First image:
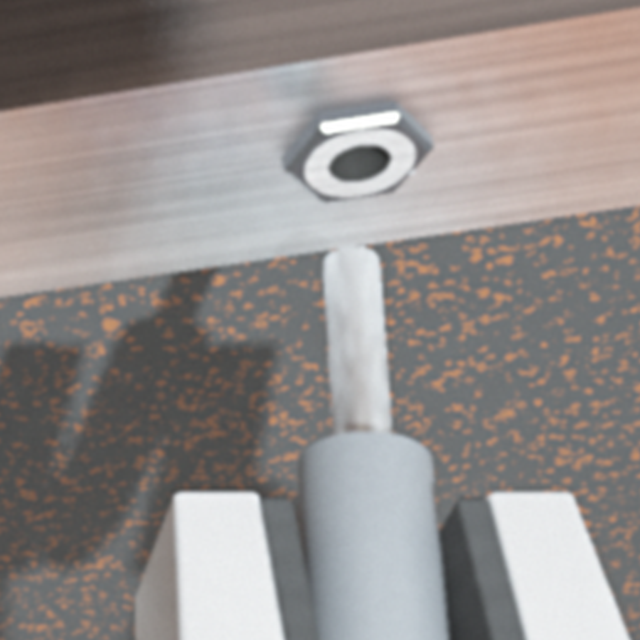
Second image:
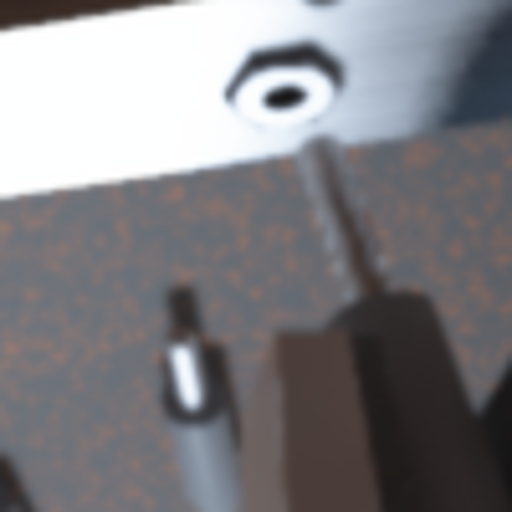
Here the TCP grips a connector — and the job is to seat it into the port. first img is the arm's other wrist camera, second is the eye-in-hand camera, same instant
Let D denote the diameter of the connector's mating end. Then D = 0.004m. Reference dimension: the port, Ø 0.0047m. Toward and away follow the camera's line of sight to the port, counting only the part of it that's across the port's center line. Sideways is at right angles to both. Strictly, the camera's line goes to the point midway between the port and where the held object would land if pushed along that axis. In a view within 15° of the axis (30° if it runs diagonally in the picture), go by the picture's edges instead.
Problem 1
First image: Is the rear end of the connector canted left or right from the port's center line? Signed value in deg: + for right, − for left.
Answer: -7.2

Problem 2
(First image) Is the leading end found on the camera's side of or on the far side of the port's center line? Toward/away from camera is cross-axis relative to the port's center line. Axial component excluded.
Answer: Far side

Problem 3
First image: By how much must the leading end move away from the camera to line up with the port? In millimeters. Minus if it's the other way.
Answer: -1.9
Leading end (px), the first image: (350, 256)
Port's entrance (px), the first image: (359, 163)
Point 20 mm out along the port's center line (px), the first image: (413, 384)
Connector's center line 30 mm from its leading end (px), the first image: (374, 621)
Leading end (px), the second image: (316, 142)
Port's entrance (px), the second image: (284, 97)
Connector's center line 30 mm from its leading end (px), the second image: (426, 454)
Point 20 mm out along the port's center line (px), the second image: (317, 289)
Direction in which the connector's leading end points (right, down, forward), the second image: [-0.13, -0.79, 0.60]
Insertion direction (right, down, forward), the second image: [0.00, -0.81, 0.58]
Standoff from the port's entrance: 6.9 mm
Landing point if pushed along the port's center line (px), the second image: (304, 79)
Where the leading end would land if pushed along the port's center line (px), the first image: (334, 184)

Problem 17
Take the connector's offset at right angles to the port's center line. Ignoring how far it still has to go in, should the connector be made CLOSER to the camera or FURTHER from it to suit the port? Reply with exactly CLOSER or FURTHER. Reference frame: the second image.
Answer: FURTHER
